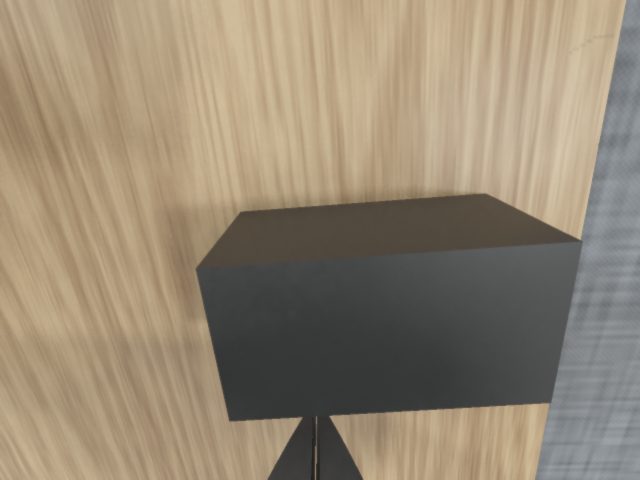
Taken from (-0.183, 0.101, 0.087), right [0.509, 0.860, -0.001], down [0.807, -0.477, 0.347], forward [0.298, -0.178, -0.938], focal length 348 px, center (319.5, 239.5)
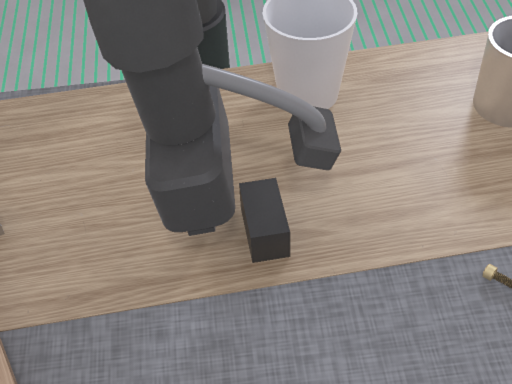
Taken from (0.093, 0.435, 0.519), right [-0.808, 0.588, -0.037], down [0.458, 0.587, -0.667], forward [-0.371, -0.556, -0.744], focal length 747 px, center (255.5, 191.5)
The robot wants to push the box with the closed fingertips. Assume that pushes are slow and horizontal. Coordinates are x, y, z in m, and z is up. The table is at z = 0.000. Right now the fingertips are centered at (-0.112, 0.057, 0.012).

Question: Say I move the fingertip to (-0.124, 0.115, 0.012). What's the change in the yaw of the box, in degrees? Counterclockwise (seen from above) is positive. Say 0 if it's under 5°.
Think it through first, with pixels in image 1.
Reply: The push goes from (316, 422) to (495, 298).
In image 1, it goes mostly right.
The center of mass is at (373, 293). Projected to the push's height, it's at (370, 283).
The push's line passes below the center of mass.
Pushing right, below the center of mass, turns it counterclockwise.
Answer: 23
